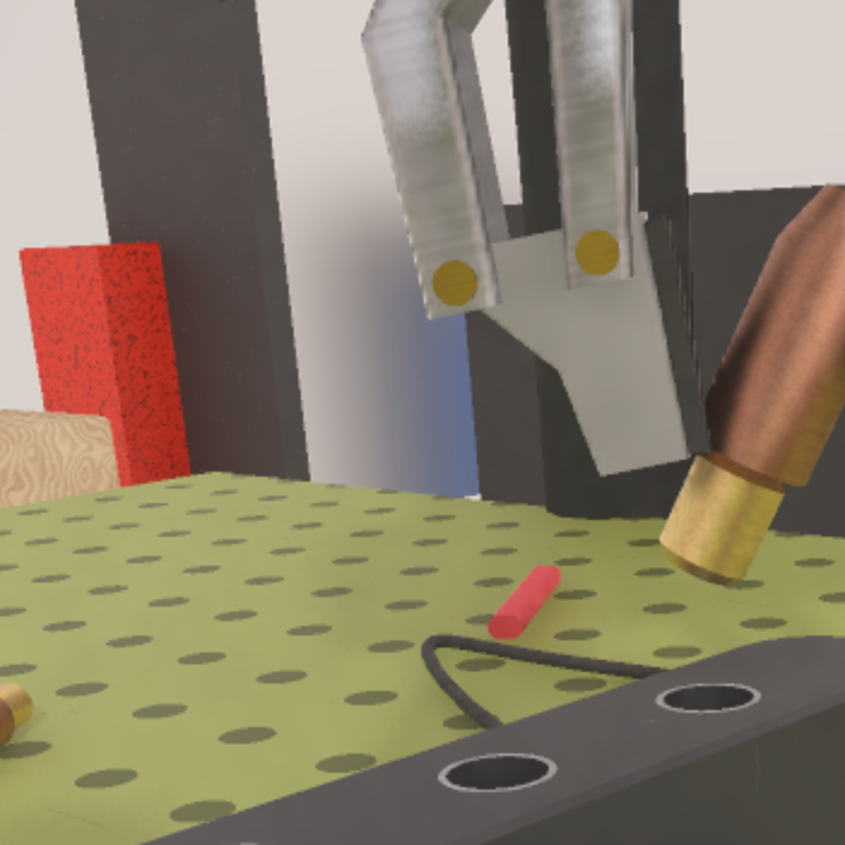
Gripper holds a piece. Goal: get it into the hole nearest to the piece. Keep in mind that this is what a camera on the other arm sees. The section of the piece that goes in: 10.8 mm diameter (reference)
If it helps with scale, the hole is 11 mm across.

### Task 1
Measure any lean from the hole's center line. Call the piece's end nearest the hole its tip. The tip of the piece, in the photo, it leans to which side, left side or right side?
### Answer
left

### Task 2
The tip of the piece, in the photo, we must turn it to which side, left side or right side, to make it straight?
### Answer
right

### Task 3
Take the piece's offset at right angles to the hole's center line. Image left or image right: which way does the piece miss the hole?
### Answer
Image left

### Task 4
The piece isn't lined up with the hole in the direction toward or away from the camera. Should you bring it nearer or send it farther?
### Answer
Farther

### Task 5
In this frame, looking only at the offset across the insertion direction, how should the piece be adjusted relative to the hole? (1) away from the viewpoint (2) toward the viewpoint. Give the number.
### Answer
1
